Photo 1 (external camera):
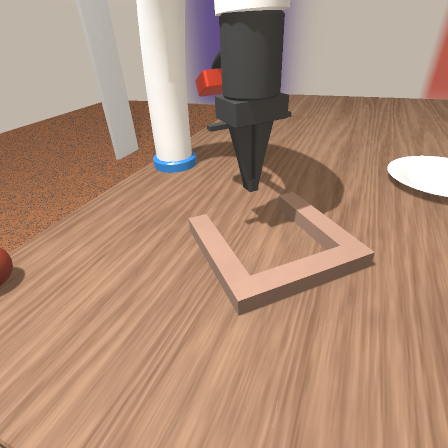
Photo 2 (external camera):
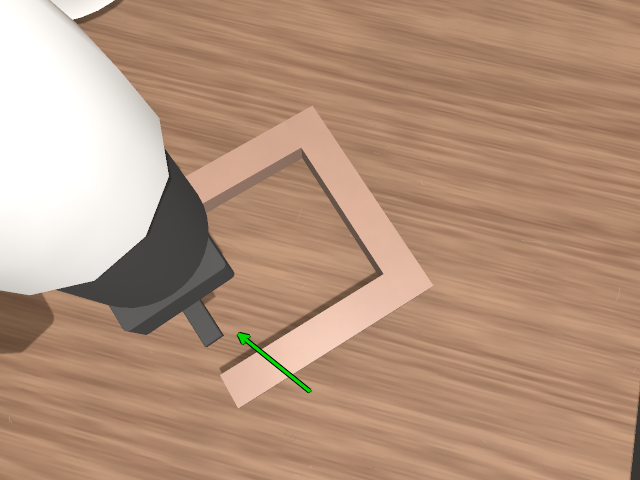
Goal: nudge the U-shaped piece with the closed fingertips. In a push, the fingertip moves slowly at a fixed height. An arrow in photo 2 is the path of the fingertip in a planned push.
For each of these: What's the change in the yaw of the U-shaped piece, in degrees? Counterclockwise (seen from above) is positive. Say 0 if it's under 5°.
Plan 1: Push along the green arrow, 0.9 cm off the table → -20
